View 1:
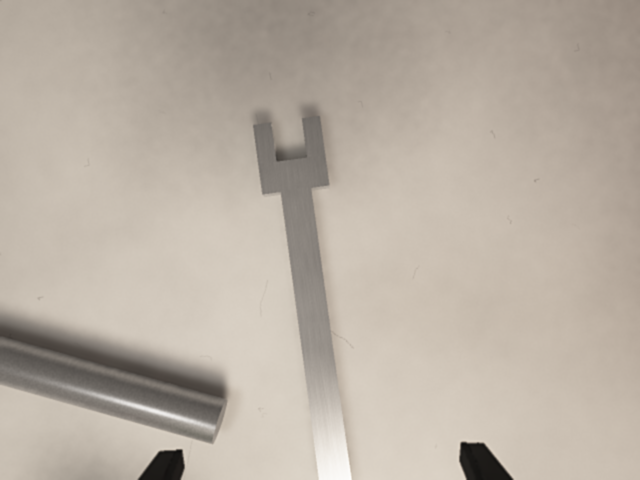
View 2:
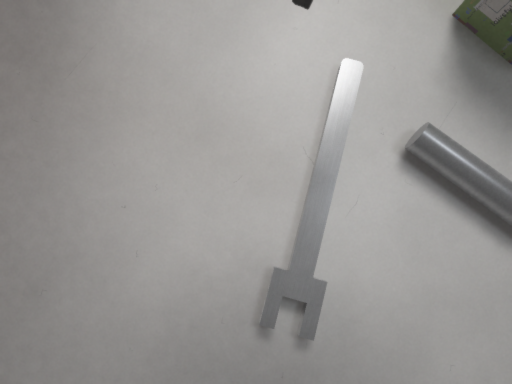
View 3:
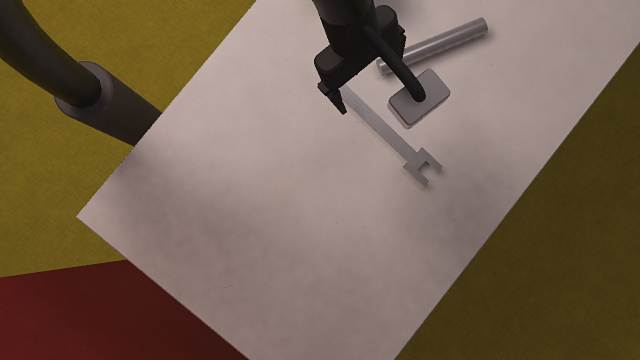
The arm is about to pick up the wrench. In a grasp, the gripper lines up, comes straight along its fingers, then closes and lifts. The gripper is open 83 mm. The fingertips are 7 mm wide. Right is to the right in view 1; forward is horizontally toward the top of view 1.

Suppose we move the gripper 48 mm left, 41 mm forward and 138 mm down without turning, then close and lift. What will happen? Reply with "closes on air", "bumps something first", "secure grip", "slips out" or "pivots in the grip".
bumps something first

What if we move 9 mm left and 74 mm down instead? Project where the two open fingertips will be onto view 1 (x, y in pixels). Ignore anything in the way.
[212, 387] and [391, 383]
